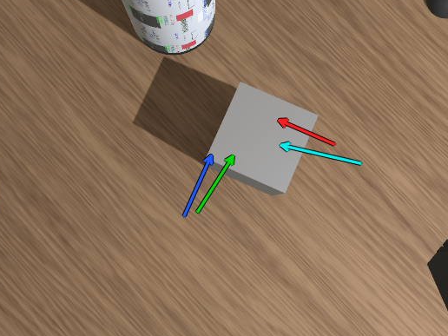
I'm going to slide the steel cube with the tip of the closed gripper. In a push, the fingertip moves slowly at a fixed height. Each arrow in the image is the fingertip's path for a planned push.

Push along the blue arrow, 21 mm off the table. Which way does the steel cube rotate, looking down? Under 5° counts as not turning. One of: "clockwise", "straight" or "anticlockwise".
clockwise
